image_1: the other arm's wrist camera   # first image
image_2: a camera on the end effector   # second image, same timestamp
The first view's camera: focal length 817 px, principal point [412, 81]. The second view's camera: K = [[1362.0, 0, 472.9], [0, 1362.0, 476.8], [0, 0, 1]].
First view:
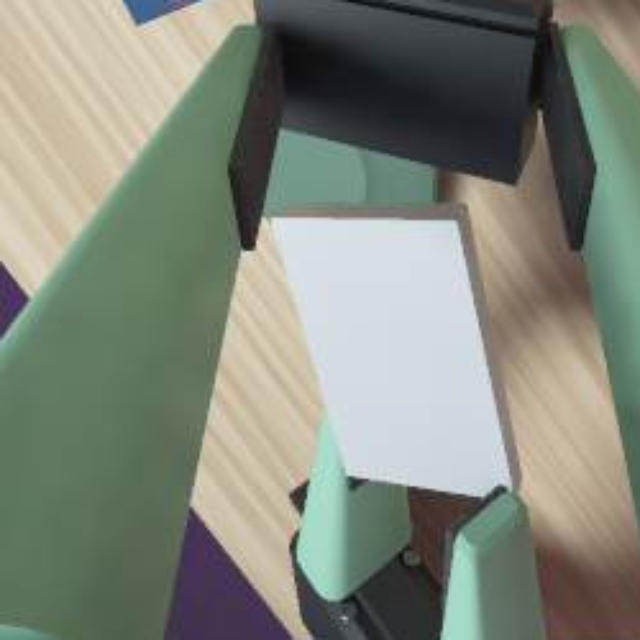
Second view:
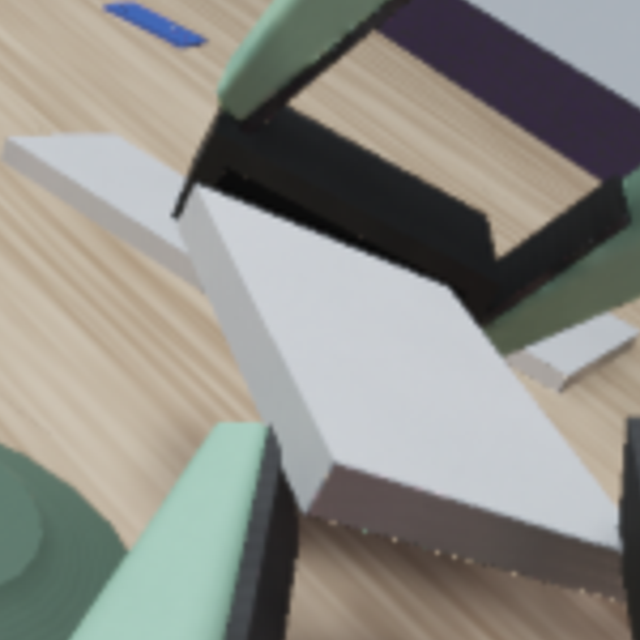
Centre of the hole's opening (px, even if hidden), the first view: [397, 132]
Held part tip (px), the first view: [365, 210]
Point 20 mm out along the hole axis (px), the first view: [394, 217]
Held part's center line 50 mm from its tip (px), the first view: [416, 415]
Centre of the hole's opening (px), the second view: [339, 251]
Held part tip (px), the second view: [318, 258]
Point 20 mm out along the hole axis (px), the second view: [335, 305]
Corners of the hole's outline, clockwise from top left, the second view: [226, 167], [467, 294], [444, 330], [206, 207]
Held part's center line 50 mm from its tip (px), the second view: [436, 447]
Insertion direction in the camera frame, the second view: [-0.06, -0.51, 0.86]
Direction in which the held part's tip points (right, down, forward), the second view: [-0.34, -0.53, 0.77]
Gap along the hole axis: 17.0 mm
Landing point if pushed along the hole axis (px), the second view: [323, 215]
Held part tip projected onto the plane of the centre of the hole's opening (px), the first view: [365, 137]

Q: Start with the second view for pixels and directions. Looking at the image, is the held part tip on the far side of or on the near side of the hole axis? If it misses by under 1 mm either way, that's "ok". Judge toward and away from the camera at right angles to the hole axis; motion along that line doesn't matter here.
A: Near side

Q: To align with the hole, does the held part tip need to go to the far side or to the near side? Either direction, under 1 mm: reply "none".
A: Far side

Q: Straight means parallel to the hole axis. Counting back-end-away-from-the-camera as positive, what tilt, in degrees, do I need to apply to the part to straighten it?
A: -2 degrees

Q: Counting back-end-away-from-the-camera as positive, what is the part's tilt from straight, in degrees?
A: 2 degrees

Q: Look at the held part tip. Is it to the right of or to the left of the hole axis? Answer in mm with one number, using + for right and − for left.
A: -2.9

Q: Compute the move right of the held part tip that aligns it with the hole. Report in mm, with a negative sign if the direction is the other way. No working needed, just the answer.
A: 2.9

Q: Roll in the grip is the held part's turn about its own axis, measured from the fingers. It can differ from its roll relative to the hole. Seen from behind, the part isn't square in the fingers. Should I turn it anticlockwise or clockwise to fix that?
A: anticlockwise

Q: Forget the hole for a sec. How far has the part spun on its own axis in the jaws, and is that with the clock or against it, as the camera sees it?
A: 31 degrees with the clock

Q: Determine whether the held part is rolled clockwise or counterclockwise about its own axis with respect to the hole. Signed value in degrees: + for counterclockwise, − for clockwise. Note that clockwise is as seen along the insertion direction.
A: 0

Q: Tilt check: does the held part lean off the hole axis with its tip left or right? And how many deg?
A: Left, 17 degrees

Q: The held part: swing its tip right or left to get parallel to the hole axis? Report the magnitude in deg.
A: Right, 17 degrees

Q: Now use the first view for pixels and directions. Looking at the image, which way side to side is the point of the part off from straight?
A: Left

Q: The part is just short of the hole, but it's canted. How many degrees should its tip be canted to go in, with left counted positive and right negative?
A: -13°
